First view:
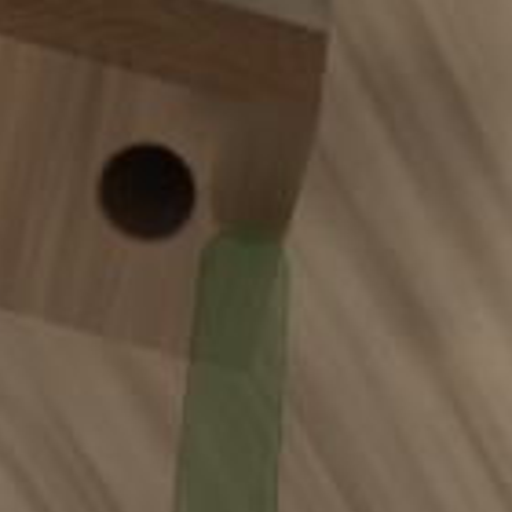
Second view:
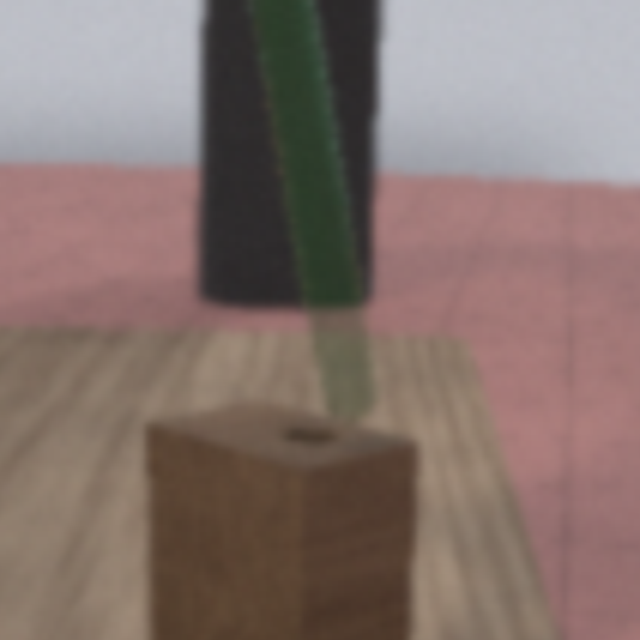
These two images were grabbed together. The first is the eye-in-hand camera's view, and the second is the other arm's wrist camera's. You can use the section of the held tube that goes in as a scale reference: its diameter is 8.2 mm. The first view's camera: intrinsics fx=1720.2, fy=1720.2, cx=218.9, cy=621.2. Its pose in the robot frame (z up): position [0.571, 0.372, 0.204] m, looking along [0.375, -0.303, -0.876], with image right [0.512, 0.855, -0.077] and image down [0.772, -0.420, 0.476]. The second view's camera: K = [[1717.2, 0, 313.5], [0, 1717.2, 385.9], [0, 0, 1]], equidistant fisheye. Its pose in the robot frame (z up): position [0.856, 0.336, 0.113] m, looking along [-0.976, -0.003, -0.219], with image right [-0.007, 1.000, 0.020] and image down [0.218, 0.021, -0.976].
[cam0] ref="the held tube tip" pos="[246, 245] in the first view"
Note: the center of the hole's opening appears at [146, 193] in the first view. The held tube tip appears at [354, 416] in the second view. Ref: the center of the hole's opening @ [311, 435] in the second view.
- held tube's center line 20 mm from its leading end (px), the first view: [234, 395]
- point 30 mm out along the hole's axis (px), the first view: [102, 293]
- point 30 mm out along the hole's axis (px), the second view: [315, 244]
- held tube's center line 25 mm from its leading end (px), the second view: [329, 271]
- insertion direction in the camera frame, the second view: [-0.02, 0.98, 0.22]
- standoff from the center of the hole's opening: 5 mm
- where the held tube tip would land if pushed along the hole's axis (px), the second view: [353, 448]
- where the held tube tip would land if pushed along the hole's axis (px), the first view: [249, 230]

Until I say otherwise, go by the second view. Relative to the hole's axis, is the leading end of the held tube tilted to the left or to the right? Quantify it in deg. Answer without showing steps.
10° right

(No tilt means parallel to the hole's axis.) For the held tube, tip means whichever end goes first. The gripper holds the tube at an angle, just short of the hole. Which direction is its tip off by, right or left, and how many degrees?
Right, 10 degrees

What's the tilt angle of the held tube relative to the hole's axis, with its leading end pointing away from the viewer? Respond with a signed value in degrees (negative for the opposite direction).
19

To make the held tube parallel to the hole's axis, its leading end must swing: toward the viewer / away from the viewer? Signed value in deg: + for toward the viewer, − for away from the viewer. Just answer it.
19

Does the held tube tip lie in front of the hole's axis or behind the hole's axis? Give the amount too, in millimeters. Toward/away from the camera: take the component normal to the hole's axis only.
8 mm in front

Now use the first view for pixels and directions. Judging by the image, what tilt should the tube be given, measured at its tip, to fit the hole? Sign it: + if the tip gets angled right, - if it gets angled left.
7°

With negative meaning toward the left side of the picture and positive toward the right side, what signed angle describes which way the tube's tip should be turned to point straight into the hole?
+7°
